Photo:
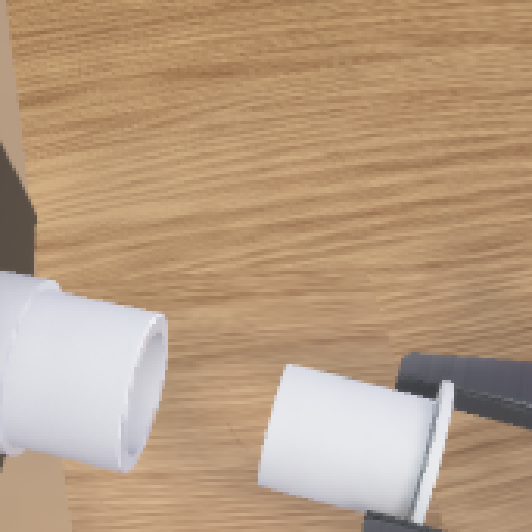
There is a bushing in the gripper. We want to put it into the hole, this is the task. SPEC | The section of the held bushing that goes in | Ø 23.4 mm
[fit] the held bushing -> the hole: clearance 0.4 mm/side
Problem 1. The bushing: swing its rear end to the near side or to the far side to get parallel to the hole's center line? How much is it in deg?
0°
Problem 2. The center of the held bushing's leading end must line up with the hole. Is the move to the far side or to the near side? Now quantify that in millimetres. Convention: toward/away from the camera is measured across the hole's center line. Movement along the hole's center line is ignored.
Hard to tell from this view: somewhere between 2.0 mm to the near side and 10.0 mm to the far side. A closer look or another angle would help.
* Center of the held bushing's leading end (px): [274, 425]
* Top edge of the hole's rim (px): [160, 332]
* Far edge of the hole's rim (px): [157, 396]
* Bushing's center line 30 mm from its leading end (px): [432, 465]
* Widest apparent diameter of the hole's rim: 127 px
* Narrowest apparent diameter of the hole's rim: 26 px
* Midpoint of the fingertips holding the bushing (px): [381, 448]
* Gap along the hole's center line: 24.9 mm
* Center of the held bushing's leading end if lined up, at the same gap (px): [274, 424]
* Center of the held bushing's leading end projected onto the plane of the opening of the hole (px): [145, 394]
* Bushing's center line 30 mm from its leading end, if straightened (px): [431, 465]
